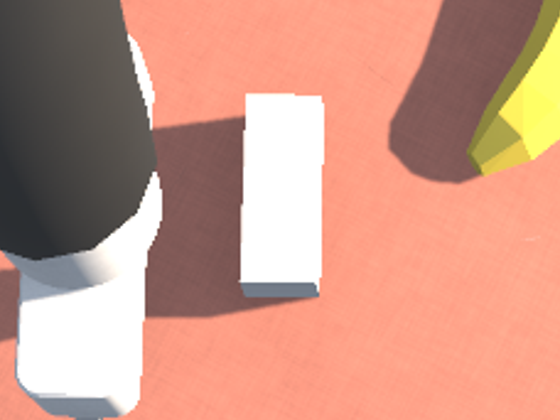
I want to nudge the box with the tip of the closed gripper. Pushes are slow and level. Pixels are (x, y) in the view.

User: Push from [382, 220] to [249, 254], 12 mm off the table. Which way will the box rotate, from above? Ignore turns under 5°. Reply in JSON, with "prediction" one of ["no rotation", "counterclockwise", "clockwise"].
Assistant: {"prediction": "clockwise"}

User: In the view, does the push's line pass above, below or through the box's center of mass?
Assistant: Below it

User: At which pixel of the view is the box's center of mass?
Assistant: [282, 196]

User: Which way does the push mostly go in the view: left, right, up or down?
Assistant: left
